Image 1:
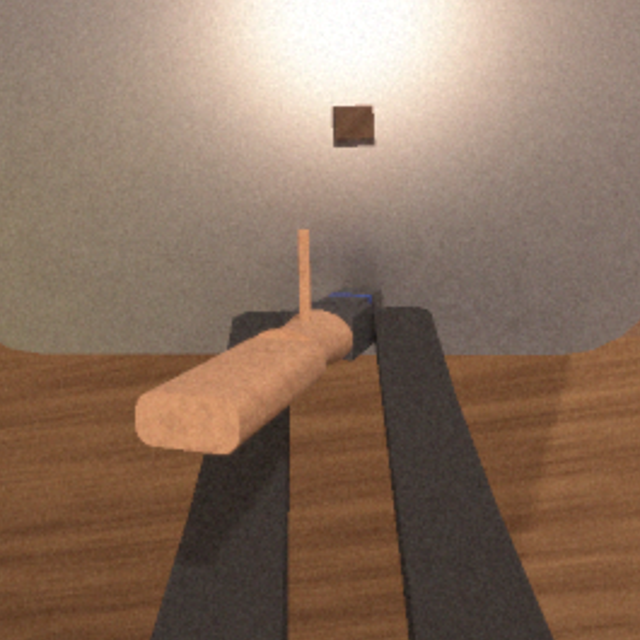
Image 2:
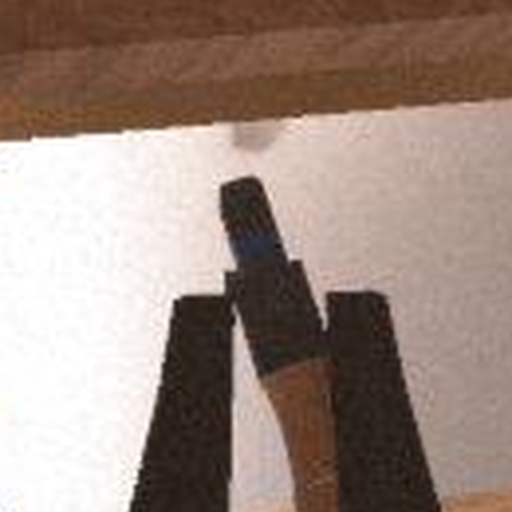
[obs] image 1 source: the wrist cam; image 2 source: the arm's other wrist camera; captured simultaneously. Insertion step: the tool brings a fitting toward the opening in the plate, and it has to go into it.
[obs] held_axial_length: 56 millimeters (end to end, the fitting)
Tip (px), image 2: (236, 185)
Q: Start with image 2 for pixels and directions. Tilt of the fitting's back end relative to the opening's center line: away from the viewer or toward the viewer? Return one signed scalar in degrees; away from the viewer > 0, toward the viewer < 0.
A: +13
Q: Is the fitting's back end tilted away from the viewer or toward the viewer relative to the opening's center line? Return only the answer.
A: Away
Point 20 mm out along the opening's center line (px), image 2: (258, 429)
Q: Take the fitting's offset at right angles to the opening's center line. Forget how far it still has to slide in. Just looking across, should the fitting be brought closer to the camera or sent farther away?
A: farther away
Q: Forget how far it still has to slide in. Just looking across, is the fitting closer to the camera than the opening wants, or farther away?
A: closer
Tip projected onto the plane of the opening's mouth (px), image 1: (366, 298)
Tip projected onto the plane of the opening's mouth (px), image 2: (235, 166)
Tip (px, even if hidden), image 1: (366, 305)
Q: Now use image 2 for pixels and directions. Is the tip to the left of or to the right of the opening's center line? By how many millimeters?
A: Left, 0.2 mm
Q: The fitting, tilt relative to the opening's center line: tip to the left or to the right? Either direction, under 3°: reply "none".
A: Left
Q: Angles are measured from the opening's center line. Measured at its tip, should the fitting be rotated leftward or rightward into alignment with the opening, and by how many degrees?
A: Rightward, 13°
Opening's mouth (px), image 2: (246, 280)
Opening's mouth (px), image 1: (353, 126)
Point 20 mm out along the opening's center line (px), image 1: (347, 153)
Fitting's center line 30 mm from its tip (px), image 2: (319, 442)
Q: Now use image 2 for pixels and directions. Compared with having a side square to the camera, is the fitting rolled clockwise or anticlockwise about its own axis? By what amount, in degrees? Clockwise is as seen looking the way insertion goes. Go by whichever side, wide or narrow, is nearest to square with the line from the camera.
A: Can't tell exactly from this view: somewhere between 20° clockwise and 21° anticlockwise. I'd look again from closer, or from another side.
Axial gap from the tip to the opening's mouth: 2.8 mm
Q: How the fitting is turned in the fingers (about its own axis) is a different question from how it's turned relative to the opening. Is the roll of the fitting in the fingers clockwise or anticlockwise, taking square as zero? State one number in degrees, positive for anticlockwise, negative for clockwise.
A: -2
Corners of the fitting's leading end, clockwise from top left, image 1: (352, 291), (379, 292), (380, 321), (353, 319)
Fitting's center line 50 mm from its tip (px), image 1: (218, 401)
